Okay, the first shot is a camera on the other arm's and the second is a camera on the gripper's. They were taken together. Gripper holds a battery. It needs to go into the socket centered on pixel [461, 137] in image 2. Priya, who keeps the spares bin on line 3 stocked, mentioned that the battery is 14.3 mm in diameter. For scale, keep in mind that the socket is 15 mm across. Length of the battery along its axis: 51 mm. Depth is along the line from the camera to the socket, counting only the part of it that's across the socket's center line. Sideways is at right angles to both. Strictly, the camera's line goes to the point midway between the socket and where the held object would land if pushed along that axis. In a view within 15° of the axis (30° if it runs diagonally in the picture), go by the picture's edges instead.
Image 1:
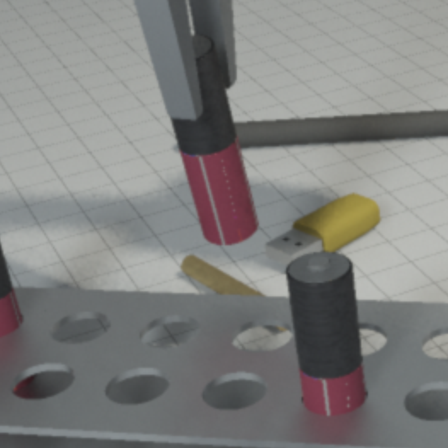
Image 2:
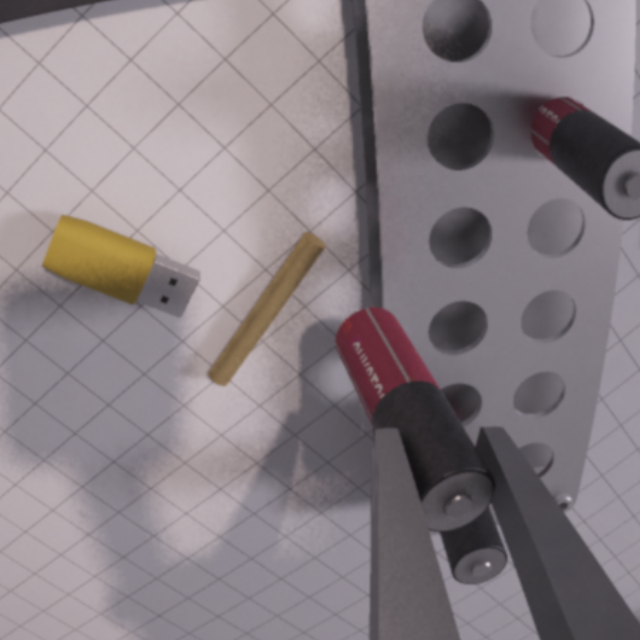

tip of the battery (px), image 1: x=231, y=229
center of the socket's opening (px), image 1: x=356, y=339
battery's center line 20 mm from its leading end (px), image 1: x=213, y=162
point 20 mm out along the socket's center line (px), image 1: x=348, y=266
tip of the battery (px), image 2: x=367, y=335
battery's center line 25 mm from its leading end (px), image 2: x=406, y=408
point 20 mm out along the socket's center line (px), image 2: x=492, y=168
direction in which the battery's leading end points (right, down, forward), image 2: [-0.12, -0.51, 0.85]
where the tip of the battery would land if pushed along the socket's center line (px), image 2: x=355, y=300
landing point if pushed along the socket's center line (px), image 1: x=239, y=282
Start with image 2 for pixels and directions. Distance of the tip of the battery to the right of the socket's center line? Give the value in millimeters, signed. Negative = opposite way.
-38
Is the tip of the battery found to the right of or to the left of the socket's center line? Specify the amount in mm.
38 mm left
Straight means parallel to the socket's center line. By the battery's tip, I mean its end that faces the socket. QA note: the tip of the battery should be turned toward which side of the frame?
Right
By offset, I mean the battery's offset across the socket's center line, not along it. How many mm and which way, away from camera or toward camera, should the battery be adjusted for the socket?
22 mm toward the camera.
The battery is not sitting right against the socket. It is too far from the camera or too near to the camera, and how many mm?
Too far from the camera, by 22 mm.
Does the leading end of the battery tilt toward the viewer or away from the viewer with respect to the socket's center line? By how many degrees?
5.2 deg toward
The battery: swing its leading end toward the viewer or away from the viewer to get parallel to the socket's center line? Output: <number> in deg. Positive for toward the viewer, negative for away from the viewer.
-5.2
